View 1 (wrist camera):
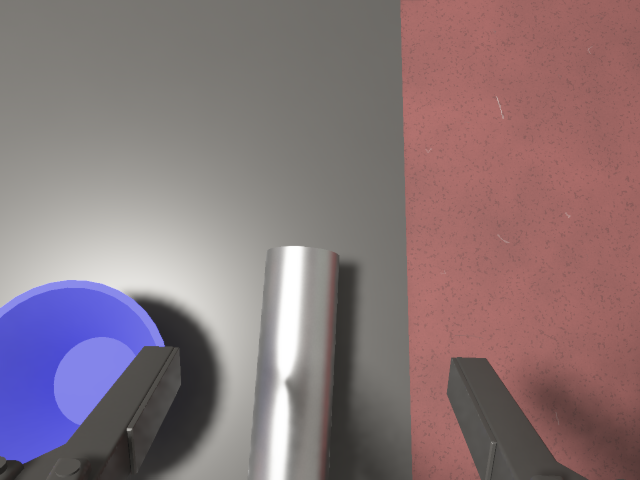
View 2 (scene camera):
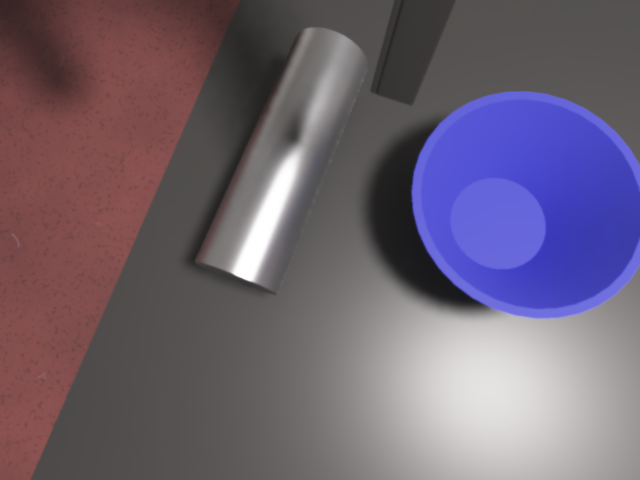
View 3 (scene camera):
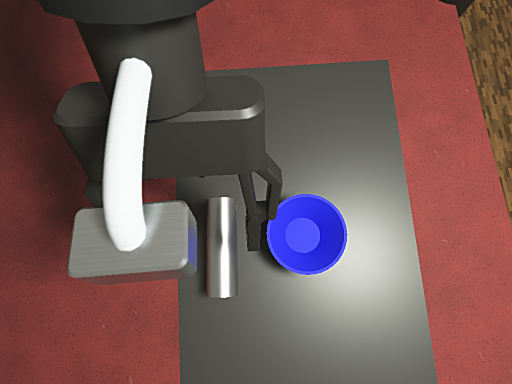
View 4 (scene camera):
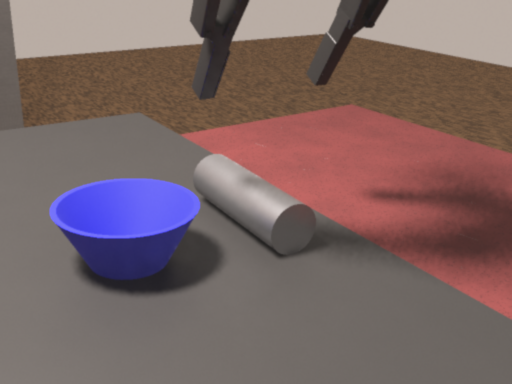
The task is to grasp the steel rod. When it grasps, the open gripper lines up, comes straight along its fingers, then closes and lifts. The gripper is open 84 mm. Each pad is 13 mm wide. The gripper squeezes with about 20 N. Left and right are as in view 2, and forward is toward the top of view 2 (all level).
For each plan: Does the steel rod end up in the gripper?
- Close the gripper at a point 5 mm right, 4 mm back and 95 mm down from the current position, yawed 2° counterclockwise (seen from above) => Yes.
